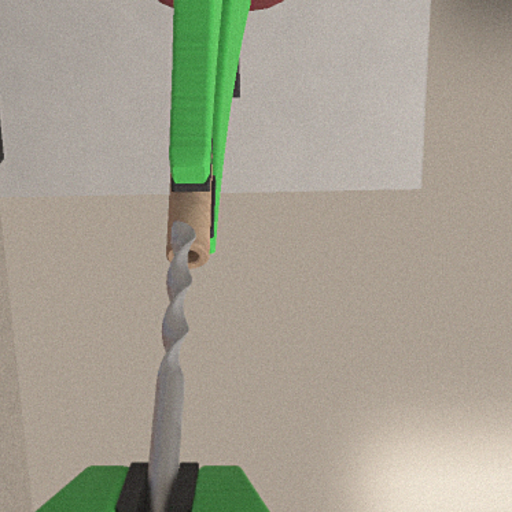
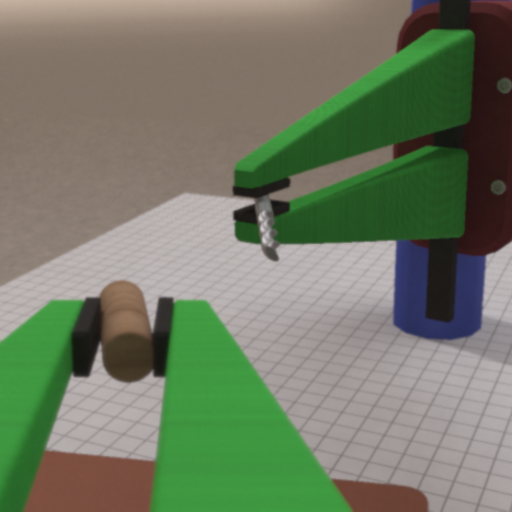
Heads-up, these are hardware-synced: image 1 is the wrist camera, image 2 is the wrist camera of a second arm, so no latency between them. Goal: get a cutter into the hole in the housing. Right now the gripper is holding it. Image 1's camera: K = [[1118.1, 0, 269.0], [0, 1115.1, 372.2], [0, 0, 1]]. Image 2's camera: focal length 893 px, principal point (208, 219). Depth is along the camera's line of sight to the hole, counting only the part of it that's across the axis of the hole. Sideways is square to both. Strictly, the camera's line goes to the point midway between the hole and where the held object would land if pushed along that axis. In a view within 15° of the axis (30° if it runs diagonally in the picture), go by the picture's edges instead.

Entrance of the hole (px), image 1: (187, 257)
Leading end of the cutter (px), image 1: (184, 227)
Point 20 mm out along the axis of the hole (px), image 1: (183, 354)
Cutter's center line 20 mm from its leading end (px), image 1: (175, 329)
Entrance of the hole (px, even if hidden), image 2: (121, 301)
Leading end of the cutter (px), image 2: (272, 253)
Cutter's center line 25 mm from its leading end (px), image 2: (266, 222)
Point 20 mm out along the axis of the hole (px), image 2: (116, 266)
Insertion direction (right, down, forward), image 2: [0.14, 0.24, -0.96]
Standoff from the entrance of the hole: 16 mm
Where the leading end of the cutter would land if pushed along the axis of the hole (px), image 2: (292, 280)
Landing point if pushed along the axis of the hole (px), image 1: (187, 143)
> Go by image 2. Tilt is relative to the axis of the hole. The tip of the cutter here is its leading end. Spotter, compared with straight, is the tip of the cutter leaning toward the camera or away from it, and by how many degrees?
Toward the camera, 4°
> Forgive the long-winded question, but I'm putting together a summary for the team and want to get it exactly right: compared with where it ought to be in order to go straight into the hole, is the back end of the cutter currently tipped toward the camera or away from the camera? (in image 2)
Away
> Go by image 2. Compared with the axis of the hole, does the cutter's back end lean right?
Yes
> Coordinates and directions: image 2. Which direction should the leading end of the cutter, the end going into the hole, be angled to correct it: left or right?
right
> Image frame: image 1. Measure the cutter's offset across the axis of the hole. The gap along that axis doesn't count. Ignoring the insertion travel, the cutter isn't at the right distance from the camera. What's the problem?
It's too close to the camera.
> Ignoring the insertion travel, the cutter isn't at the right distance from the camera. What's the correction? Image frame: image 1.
Move it farther from the camera.
